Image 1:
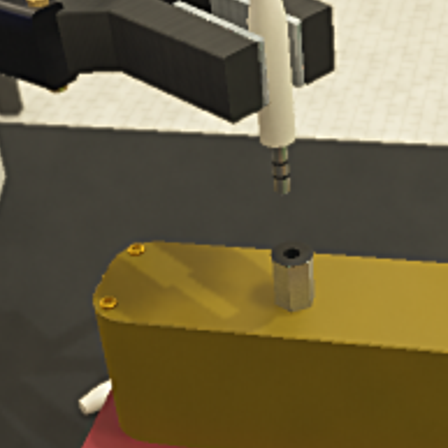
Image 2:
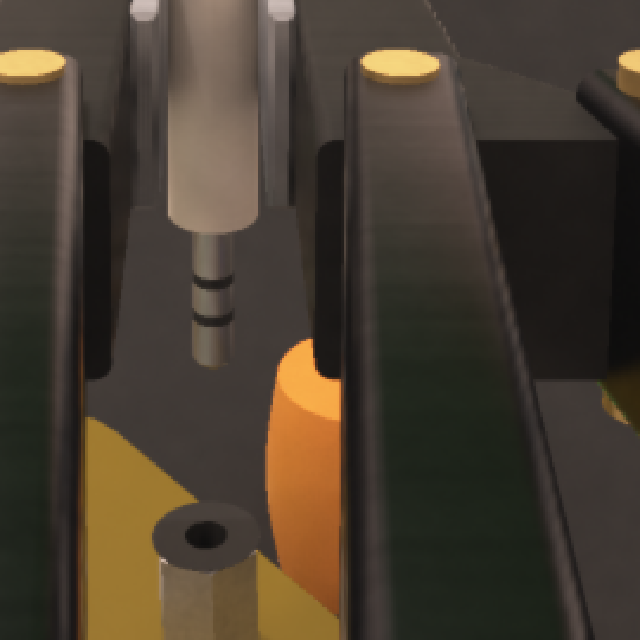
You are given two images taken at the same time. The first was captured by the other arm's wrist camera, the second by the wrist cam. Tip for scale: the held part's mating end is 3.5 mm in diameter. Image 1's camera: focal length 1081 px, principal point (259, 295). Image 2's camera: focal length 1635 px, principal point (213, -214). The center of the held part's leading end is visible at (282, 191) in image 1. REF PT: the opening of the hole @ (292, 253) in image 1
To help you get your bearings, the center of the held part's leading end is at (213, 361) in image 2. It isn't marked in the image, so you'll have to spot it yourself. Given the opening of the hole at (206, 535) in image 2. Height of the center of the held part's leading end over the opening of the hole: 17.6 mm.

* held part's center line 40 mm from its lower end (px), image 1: (267, 25)
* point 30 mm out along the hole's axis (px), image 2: (194, 229)
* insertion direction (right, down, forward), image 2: [0.03, 0.98, 0.19]
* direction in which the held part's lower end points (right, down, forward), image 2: [0.00, 0.98, 0.18]
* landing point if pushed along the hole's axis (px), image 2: (219, 537)
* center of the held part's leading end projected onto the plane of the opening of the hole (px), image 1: (287, 255)
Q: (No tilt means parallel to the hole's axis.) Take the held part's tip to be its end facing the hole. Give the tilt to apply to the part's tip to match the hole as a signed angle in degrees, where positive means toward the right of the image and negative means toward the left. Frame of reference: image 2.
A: +2°
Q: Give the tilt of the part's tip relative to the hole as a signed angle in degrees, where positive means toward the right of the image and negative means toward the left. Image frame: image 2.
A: -2°
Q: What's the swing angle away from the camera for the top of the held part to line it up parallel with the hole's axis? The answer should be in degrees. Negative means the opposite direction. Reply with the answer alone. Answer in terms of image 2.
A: -1
